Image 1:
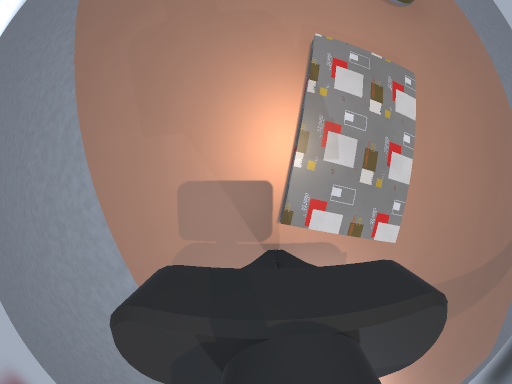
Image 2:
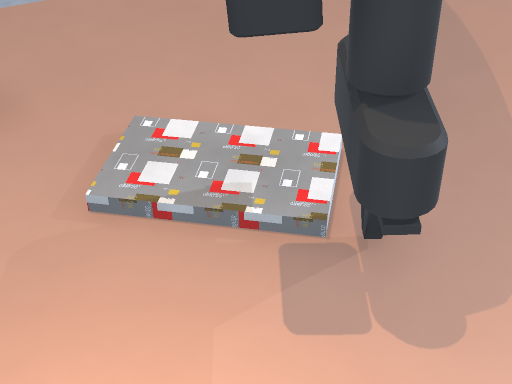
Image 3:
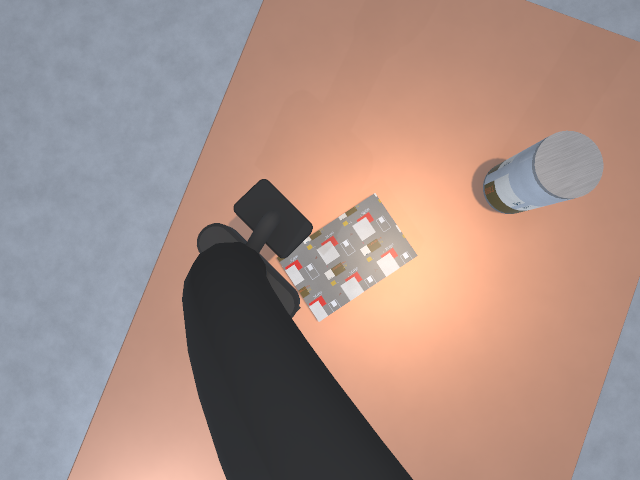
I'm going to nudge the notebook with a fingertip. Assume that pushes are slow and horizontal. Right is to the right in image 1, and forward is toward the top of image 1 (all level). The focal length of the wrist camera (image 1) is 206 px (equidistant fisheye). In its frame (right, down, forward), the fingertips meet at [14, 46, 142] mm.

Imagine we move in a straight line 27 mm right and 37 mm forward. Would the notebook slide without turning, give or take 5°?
Yes
